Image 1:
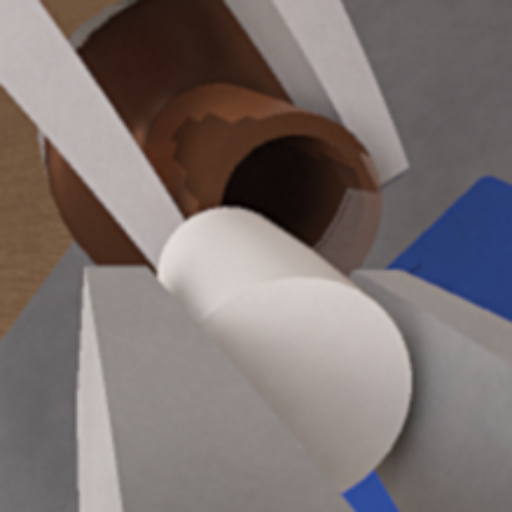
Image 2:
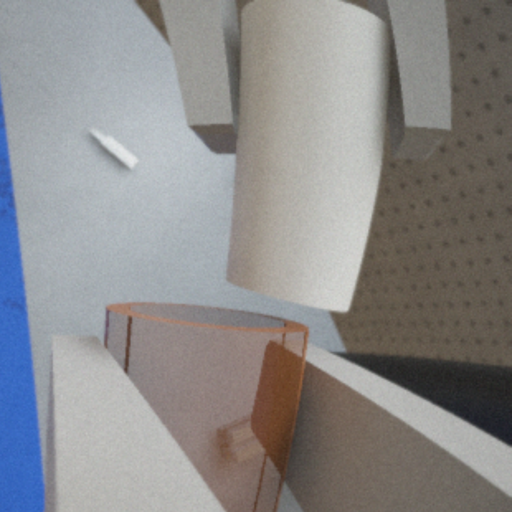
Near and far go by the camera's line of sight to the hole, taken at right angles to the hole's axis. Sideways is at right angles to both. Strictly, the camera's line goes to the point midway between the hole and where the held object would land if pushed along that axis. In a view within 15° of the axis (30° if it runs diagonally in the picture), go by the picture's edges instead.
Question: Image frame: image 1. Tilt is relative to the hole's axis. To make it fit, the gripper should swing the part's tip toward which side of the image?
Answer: Left

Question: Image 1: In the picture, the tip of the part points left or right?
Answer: right

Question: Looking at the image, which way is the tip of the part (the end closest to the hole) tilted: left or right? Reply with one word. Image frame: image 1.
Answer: right

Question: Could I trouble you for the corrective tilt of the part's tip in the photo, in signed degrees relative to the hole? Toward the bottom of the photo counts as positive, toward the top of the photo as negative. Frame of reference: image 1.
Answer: -3°

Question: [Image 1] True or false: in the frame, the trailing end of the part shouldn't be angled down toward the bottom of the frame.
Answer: False

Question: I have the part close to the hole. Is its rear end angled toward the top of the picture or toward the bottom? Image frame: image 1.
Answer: Top

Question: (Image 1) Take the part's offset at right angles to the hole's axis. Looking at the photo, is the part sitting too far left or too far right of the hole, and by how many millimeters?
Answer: Too far left, 11 mm

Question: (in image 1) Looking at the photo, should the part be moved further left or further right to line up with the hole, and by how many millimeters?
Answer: Further right, 11 mm

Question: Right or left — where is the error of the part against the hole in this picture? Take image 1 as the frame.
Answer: Left

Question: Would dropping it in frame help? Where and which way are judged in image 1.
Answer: No

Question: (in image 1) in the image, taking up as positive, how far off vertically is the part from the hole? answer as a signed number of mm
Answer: -10 mm

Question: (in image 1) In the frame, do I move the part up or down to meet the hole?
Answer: up
